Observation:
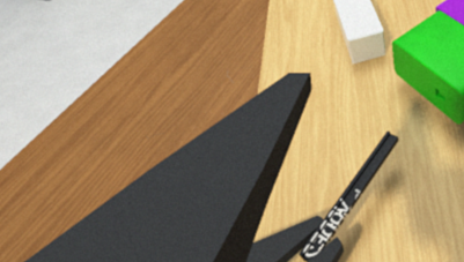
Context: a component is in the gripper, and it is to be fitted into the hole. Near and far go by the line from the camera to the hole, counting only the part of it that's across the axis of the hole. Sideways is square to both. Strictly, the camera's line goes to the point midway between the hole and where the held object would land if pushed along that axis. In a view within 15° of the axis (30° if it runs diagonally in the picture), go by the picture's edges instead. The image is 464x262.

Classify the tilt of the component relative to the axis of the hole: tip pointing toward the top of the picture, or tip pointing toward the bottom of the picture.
Up

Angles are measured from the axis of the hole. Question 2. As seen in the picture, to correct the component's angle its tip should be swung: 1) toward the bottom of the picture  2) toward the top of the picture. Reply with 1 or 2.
1

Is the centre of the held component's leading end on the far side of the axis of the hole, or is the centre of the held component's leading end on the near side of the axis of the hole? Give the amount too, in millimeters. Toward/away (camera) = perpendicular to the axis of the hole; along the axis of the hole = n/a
Far side, 1.2 mm

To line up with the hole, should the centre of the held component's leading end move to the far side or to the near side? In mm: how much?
Near side, 1.2 mm

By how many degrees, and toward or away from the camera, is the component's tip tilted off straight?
8 degrees, away from the camera.

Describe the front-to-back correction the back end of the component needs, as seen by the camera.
Leaning away from the camera

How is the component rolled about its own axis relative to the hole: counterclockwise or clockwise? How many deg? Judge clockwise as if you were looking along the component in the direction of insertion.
Can't tell exactly from this view: somewhere between 25° clockwise and 19° counterclockwise. I'd look again from closer, or from another side.
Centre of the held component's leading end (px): [393, 136]
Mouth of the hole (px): [440, 95]
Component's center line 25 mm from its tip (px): [371, 167]
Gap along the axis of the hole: 43.3 mm
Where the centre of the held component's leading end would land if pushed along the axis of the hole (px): [440, 97]
